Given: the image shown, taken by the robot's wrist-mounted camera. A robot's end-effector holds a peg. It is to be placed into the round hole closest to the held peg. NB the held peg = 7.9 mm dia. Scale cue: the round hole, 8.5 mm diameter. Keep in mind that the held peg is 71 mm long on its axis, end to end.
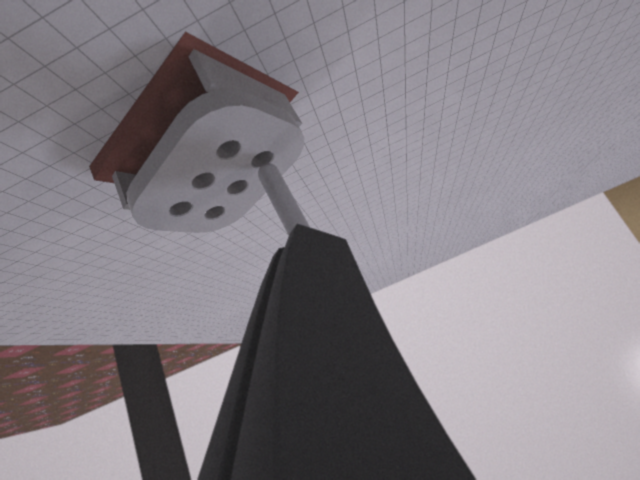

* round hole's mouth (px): [262, 159]
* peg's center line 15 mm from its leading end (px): [281, 197]
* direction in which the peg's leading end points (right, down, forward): [-0.44, -0.82, 0.37]
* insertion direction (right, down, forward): [-0.44, -0.82, 0.37]
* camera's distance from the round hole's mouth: 14.9 cm
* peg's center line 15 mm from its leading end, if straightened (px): [281, 197]
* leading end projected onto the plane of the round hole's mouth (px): [262, 161]
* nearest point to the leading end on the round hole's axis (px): [265, 164]

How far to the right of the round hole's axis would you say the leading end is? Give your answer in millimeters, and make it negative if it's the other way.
-0.5

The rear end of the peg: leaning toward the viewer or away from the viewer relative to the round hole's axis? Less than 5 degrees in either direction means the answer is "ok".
ok
